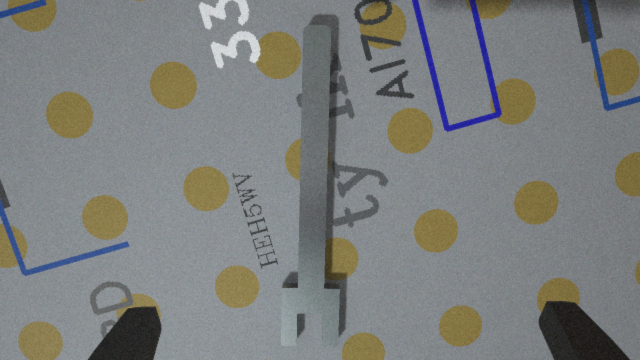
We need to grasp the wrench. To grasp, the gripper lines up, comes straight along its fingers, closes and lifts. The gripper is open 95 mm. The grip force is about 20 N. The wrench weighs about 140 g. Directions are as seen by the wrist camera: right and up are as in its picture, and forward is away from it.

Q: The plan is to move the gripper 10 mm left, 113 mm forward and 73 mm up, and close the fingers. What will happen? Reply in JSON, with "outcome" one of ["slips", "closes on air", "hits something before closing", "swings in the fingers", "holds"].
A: {"outcome": "holds"}
